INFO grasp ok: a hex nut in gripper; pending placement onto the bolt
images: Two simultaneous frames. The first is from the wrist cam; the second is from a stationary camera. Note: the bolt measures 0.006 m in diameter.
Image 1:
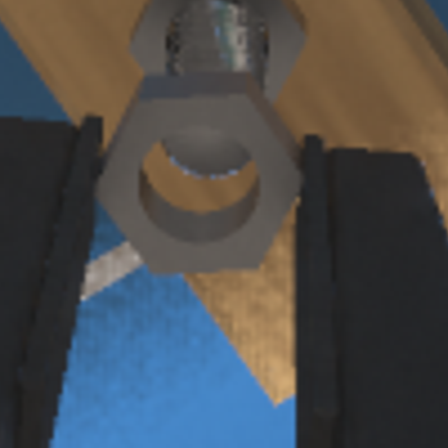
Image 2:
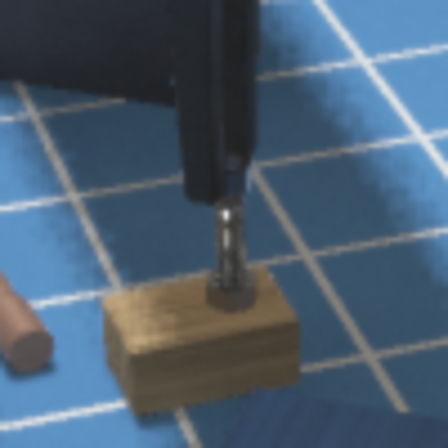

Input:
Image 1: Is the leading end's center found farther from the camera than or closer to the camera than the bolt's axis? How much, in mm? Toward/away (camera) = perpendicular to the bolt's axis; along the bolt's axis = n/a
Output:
1 mm farther

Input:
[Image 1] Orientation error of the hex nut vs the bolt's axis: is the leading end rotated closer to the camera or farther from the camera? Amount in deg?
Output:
0 degrees

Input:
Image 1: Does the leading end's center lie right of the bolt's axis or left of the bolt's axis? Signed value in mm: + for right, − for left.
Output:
0
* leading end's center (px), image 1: [201, 156]
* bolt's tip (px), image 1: [210, 129]
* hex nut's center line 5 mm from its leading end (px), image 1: [198, 185]
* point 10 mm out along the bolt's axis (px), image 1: [206, 186]
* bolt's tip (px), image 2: [229, 201]
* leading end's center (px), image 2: [226, 185]
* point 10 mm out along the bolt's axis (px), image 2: [227, 156]
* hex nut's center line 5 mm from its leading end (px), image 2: [225, 163]
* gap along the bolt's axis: 3 mm
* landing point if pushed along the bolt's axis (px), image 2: [227, 199]
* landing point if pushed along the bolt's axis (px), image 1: [203, 138]
